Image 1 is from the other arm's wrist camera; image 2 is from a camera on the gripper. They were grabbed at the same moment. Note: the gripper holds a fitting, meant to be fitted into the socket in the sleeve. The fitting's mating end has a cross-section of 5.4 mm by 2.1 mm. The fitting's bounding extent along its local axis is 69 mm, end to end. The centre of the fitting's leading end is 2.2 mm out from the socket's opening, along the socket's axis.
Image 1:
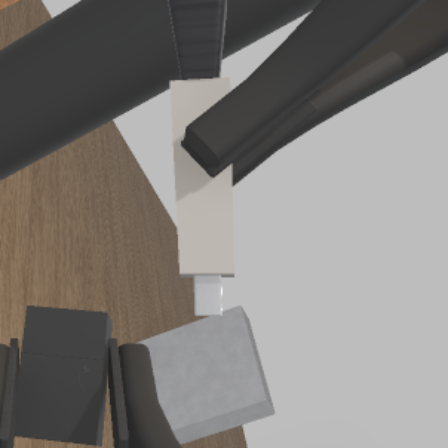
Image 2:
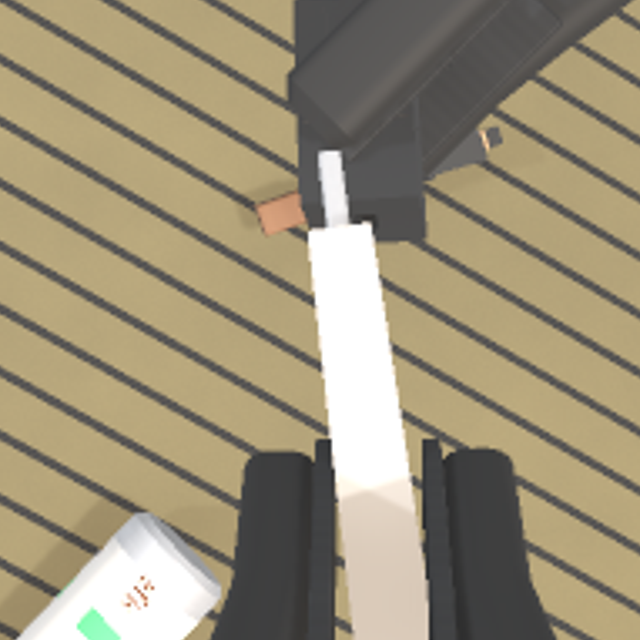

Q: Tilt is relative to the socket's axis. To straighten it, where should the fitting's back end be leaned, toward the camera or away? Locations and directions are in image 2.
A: It should be leaned toward the camera.
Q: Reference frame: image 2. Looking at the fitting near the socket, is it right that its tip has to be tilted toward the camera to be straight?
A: No
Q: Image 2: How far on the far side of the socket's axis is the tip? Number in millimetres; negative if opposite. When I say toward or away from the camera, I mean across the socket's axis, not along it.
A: -27
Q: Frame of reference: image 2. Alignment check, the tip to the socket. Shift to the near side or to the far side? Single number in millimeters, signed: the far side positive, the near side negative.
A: 27
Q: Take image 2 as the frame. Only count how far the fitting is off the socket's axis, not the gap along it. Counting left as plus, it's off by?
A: 3 mm
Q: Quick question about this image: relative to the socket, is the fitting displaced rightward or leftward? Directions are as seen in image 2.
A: It's displaced leftward.
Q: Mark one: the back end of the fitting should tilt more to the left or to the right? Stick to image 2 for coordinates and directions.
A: left
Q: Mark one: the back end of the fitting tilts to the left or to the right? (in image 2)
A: right
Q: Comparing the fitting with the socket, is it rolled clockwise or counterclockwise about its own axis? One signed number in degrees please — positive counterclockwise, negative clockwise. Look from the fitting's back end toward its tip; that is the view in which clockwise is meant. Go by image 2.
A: -4
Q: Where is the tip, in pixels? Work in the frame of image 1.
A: (208, 315)
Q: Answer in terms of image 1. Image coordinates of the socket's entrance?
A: (70, 314)
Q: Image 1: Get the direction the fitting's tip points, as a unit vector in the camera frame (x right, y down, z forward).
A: [-0.02, 0.96, -0.29]
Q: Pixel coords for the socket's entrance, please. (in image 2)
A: (365, 222)
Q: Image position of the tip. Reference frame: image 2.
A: (329, 158)
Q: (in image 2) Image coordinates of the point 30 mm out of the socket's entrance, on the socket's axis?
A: (379, 506)
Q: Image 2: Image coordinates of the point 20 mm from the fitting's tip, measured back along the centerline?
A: (357, 370)
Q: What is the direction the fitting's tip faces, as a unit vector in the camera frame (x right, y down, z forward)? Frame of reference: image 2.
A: [-0.12, -0.92, 0.36]
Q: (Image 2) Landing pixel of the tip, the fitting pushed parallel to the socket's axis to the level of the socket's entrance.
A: (328, 136)
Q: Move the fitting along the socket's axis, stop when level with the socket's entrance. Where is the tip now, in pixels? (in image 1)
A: (208, 327)
